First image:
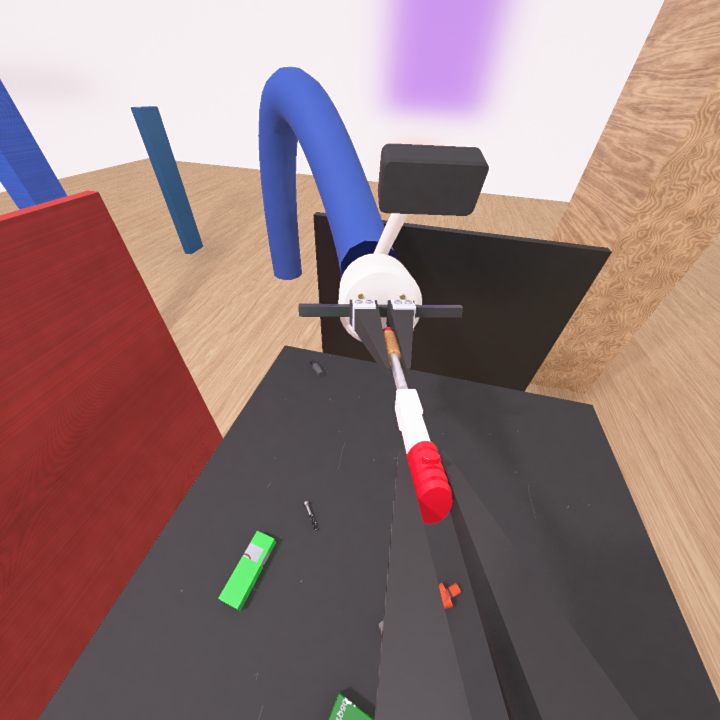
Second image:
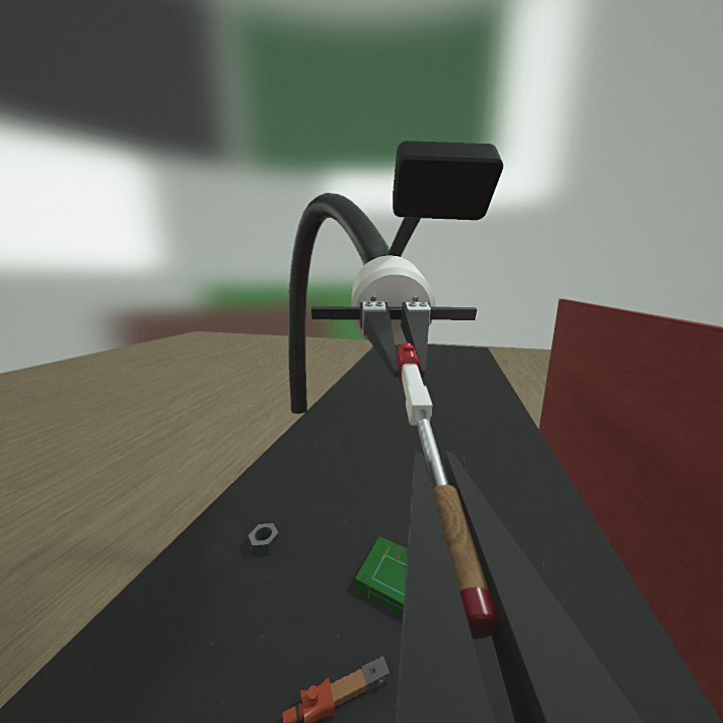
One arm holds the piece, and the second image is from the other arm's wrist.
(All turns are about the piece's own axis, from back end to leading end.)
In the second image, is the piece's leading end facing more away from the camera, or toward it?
Toward
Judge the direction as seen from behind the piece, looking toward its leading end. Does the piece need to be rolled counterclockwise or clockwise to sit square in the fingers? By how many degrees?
0°
